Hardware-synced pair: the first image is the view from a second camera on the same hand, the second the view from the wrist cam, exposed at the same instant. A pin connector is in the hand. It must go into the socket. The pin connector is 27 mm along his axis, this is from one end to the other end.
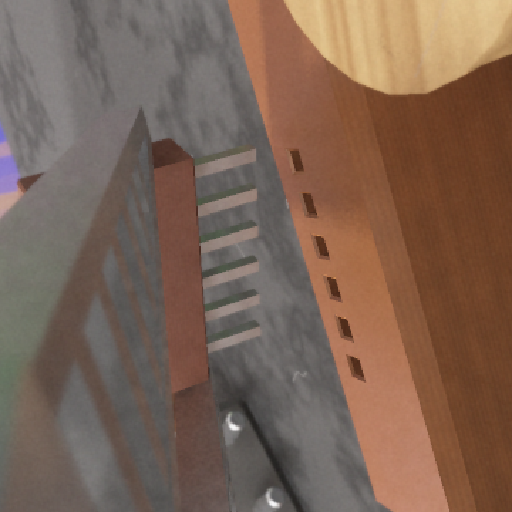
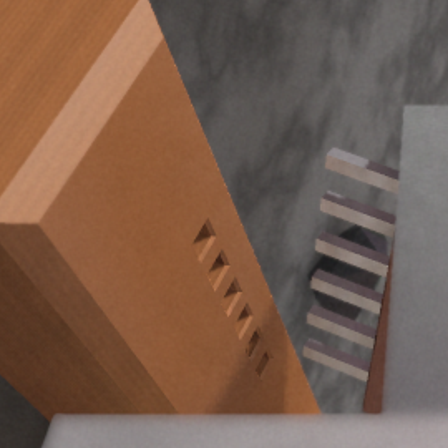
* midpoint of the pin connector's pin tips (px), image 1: (255, 245)
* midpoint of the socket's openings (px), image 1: (326, 267)
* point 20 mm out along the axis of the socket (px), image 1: (169, 334)
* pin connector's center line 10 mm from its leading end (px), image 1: (181, 269)
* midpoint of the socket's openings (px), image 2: (237, 309)
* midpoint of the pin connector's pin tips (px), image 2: (316, 259)
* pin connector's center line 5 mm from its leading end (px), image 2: (360, 276)
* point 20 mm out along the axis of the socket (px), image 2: (424, 374)
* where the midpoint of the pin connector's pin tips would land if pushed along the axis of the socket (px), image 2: (285, 249)
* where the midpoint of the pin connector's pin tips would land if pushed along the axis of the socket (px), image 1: (281, 235)
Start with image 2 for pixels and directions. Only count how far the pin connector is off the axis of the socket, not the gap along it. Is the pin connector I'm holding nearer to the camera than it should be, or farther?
It's farther than it should be.
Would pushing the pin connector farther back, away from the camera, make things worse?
Yes
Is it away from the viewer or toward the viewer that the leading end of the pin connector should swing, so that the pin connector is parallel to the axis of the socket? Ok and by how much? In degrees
away, 3.9°
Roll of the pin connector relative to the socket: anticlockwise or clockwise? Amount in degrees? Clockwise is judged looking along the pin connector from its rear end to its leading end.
clockwise, 23.8°
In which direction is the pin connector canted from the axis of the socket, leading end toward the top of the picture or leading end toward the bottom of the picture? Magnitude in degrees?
up, 2.7°
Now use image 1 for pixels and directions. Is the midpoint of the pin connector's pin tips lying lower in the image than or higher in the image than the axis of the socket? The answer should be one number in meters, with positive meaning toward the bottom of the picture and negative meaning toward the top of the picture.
-0.0056
